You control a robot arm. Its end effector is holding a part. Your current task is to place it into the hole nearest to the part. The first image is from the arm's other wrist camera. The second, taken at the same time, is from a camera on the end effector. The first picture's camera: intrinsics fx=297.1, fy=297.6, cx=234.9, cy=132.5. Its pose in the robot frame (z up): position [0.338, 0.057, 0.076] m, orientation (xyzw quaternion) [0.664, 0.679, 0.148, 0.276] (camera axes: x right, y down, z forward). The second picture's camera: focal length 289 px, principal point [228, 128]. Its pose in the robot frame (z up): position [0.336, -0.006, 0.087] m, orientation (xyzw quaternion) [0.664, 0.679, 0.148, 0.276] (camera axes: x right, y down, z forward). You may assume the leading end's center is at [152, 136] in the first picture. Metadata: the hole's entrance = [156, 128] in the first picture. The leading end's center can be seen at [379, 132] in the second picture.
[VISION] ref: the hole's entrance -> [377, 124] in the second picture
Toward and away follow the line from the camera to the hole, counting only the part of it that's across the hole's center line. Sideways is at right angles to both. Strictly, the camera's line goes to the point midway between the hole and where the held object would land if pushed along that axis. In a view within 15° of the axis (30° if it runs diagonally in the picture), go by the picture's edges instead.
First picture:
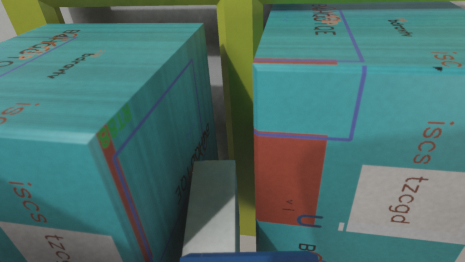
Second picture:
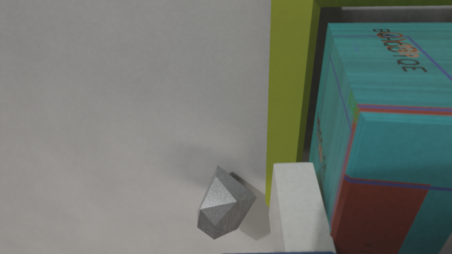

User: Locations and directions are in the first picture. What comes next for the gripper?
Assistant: It's lined up and straight, so slide it straight in.
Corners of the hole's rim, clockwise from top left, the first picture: [48, 9], [214, 6], [231, 212], [122, 200]
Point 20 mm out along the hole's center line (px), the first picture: [120, 179]
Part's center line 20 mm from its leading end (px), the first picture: [115, 190]
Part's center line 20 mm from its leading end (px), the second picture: [401, 185]
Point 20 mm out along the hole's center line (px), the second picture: [398, 173]
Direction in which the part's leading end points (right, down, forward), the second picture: [0.18, -0.57, 0.80]
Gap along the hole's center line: 2.8 mm
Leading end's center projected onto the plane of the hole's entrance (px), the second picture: [377, 127]
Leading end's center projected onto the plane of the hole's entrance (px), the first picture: [157, 131]
